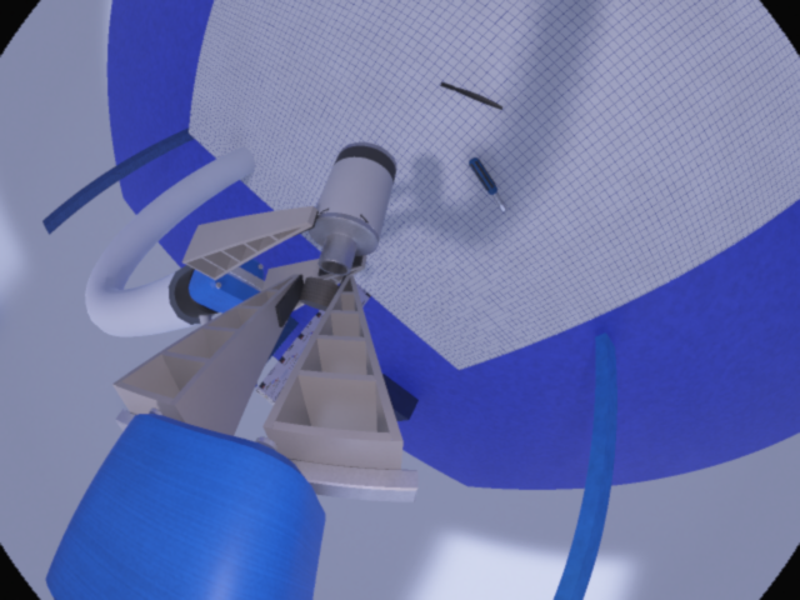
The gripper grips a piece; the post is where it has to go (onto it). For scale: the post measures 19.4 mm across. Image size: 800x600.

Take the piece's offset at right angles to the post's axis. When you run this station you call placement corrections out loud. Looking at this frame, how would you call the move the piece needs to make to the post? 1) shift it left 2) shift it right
2
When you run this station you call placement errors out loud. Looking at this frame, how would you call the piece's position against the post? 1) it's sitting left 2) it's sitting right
1
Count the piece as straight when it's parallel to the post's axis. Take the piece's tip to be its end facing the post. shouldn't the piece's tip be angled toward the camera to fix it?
no
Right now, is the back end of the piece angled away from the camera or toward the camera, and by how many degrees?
Away from the camera, 8 degrees
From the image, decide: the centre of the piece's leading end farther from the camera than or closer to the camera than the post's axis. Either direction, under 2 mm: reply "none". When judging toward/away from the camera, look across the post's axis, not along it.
farther
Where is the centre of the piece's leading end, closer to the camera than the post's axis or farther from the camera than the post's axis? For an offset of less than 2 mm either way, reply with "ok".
farther
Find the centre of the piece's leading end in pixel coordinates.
(325, 284)
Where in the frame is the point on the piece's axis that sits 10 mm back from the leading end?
(320, 301)
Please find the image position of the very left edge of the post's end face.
(317, 263)
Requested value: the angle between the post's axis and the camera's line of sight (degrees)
67
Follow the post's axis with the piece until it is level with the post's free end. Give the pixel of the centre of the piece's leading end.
(329, 270)
